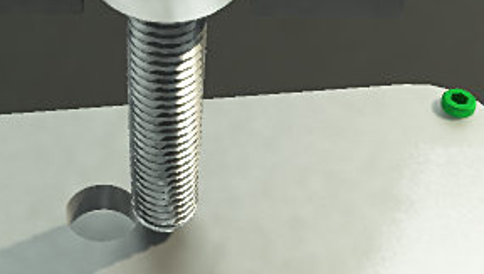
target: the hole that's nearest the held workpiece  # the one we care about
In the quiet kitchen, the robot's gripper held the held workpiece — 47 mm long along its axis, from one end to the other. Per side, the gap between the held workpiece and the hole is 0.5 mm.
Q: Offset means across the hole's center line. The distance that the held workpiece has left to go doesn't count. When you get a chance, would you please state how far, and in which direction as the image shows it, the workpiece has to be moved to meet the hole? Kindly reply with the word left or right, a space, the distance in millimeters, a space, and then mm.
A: left 7.3 mm

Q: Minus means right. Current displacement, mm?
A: -7.3 mm

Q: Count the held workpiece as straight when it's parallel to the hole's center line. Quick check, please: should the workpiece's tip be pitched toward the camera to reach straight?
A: Yes

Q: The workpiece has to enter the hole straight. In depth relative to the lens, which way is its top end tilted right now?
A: Toward the lens
